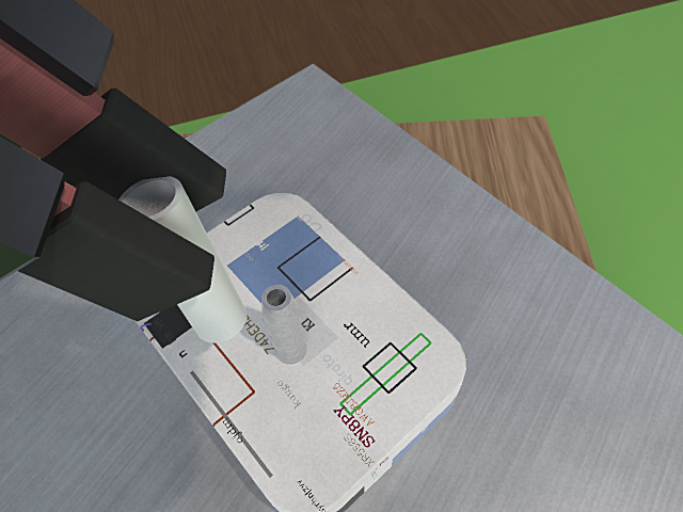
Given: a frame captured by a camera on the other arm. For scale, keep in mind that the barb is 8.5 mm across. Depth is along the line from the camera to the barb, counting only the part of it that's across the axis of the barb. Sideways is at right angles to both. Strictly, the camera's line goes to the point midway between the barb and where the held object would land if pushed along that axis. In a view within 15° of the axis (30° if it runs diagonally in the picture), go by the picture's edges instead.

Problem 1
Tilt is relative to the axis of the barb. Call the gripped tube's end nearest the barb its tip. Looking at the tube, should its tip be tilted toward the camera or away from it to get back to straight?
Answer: away
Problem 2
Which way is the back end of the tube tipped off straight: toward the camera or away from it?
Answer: The back end is tipped away from the camera.
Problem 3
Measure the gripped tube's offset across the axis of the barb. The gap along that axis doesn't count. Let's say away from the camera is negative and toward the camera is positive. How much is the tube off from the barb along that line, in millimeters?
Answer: +1.2 mm
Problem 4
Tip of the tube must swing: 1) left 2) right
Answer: 1
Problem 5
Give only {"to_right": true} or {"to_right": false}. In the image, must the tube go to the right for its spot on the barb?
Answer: {"to_right": true}
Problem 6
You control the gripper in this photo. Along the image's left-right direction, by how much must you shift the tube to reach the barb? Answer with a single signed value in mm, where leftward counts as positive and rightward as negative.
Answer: -12.6 mm
